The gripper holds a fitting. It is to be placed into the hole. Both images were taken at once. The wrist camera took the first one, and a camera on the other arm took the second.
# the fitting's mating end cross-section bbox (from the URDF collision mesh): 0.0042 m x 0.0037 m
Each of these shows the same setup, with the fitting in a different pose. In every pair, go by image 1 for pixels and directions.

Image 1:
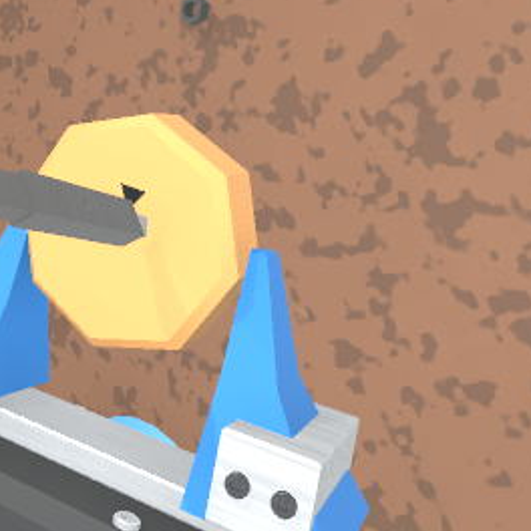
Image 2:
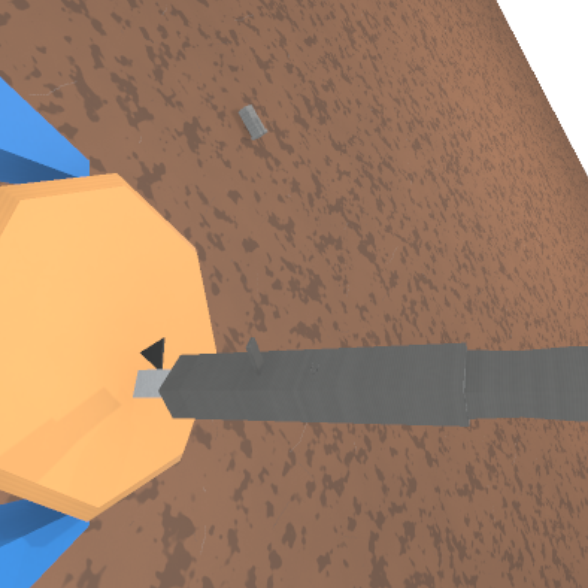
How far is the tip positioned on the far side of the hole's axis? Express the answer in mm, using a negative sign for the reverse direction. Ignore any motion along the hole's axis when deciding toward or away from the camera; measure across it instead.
-2
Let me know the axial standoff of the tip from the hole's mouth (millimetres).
2 mm

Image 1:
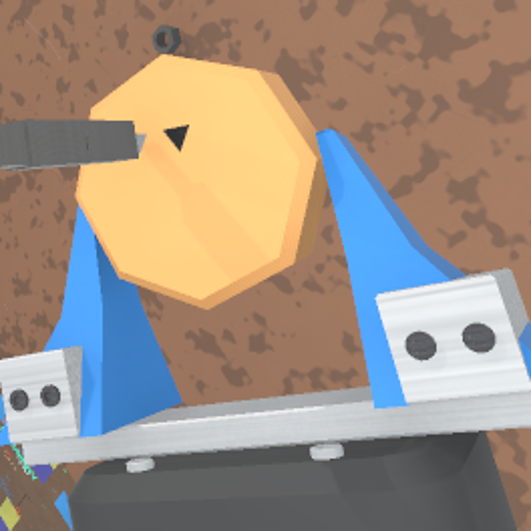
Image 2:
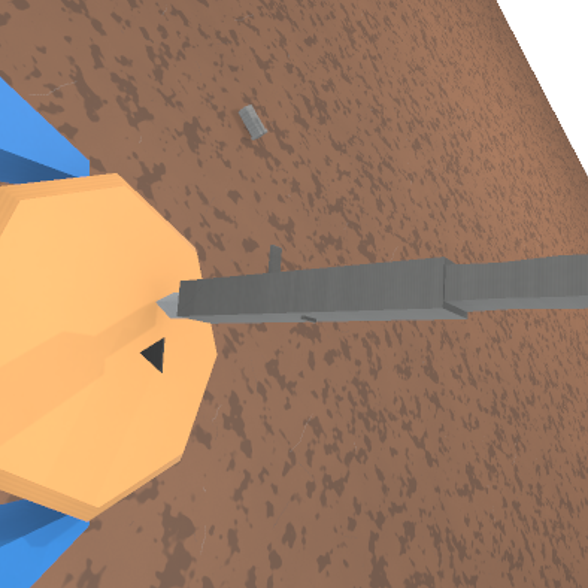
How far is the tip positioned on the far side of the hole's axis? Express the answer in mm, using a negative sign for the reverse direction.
+8
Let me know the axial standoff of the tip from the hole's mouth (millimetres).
1 mm

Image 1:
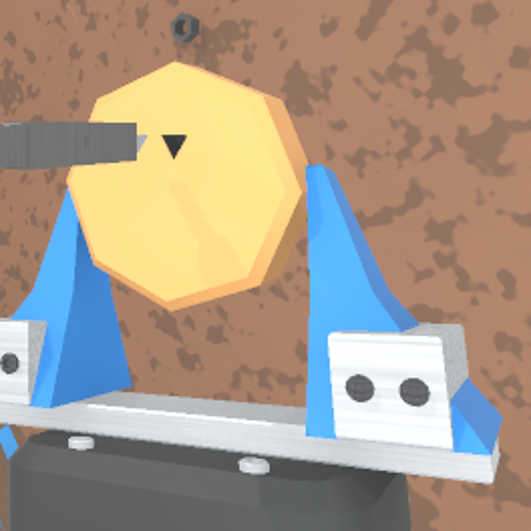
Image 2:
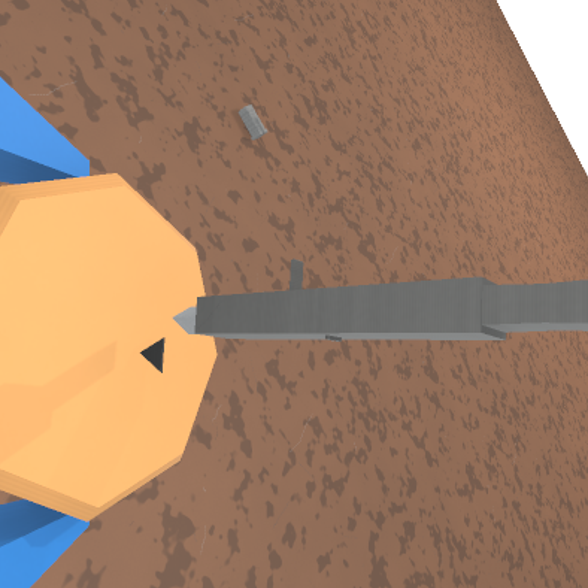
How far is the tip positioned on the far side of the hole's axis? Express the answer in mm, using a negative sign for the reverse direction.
+5
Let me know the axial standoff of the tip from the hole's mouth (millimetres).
5 mm
